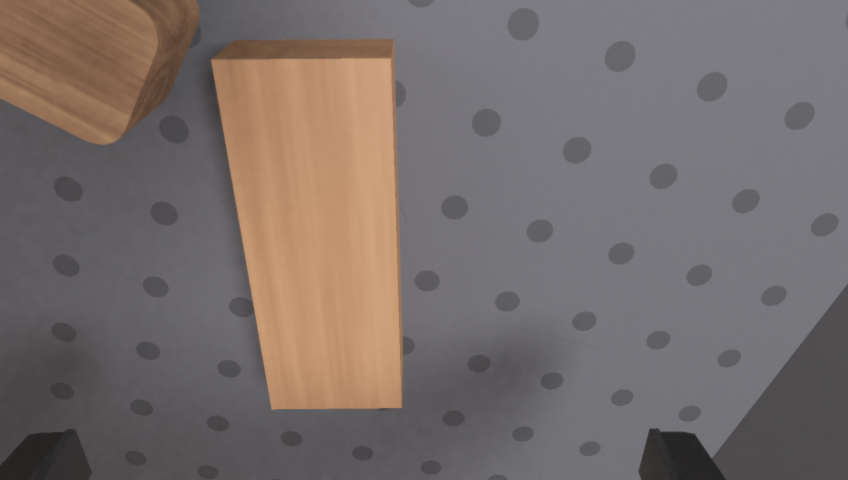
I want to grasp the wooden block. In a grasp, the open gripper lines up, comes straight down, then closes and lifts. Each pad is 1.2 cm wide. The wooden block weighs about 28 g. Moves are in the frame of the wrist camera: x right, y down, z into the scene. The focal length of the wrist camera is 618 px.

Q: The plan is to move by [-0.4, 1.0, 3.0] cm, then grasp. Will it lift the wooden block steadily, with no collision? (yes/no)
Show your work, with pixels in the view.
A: Open fingertips: [138, 451] and [584, 450]
Their height above the table: 2.5 cm
Way in: clear.
Between the pads: nothing. They close 0.8 cm short of it.
Answer: no

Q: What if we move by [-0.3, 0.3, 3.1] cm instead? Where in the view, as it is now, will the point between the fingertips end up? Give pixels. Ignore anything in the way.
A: [365, 419]

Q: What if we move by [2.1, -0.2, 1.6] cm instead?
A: [467, 418]
